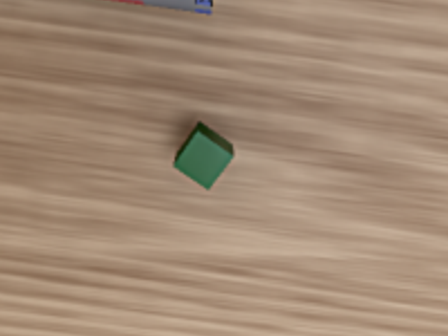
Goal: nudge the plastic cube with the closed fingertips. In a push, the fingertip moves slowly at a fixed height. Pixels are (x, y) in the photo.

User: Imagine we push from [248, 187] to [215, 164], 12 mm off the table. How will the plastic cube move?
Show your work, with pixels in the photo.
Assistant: In the photo, it goes mostly left.
The center of mass is at [203, 155].
The push's line passes through the center of mass.
Pushing left, through the center of mass, slides it with almost no turn.
Answer: It slides along with almost no turn.
